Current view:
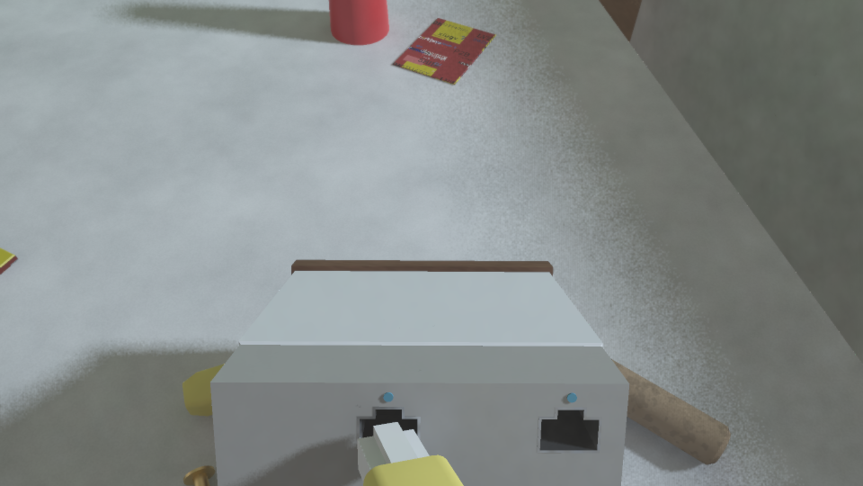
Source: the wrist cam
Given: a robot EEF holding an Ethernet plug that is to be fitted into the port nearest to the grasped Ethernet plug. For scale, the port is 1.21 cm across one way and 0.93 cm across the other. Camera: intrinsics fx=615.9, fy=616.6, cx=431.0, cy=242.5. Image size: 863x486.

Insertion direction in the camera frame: [-0.01, -0.21, 0.98]
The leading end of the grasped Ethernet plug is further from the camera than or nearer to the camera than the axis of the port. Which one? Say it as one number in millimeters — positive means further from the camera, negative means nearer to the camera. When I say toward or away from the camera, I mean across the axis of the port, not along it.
0.7
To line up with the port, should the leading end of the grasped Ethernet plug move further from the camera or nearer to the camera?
Nearer
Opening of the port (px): (388, 434)
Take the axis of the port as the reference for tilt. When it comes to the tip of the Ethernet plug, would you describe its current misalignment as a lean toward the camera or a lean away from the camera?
Away
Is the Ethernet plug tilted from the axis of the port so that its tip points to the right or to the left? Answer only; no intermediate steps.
Left
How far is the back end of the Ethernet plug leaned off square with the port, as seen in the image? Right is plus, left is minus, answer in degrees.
18°
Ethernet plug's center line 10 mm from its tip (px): (399, 475)
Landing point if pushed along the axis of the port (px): (386, 437)
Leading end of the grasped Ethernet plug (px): (385, 448)
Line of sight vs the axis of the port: 30°
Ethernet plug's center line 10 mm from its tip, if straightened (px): (382, 477)
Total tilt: 18°
